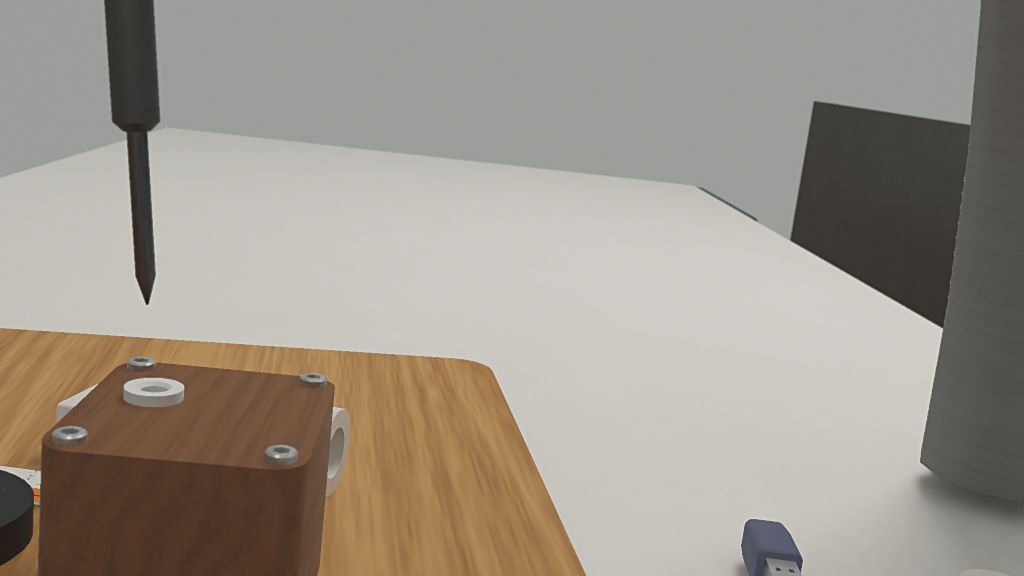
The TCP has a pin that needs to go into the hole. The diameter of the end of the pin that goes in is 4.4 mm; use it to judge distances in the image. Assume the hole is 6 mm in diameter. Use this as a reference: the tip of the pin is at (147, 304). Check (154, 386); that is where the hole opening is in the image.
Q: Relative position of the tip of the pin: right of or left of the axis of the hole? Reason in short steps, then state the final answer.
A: Bottom at (147, 304), hole at (154, 386)
Gap along the axis ≈ 18.2 mm
Pushed straight in, it lands at (143, 383)
Its miss has a component of 10.9 px left
Scale that way ≈ 4.71 px/mm
Offset = 10.9 / 4.71 = 2.3 mm
So: Left

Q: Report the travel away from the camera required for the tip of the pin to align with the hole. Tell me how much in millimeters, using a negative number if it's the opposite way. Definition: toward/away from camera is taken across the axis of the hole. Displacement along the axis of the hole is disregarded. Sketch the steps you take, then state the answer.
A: Bottom at (147, 304), hole at (154, 386)
Gap along the axis ≈ 18.2 mm
Pushed straight in, it lands at (143, 383)
Its miss has a component of 3.6 px away from the camera
Scale that way ≈ 1.42 px/mm
Offset = 3.6 / 1.42 = 2.5 mm
So: -2.5
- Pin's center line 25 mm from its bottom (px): (140, 192)
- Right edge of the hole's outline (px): (168, 387)
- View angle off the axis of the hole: 71°
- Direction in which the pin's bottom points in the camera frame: [-0.02, 0.98, 0.22]
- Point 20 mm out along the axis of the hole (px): (158, 300)
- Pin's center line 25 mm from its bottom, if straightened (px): (152, 192)
